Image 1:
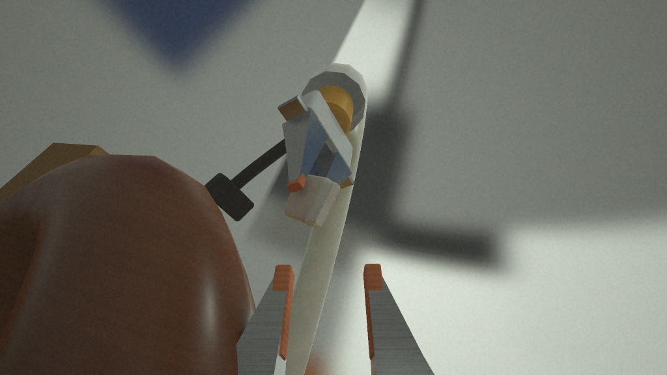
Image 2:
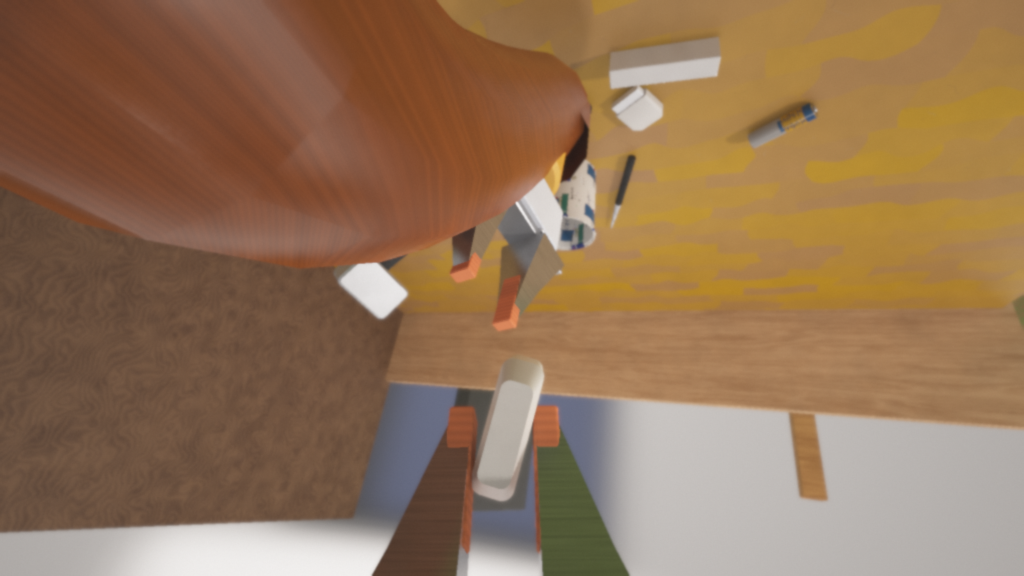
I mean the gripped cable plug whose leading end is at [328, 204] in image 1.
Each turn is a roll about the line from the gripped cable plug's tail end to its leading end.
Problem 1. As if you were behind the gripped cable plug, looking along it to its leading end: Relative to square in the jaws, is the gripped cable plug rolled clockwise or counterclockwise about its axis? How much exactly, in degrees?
16 degrees clockwise
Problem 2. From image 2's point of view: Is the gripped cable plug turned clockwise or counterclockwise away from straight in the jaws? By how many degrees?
16 degrees clockwise
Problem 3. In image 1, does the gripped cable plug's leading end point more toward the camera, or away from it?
toward
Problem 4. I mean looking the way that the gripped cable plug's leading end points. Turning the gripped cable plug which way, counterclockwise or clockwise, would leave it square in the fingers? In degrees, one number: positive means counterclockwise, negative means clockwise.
16
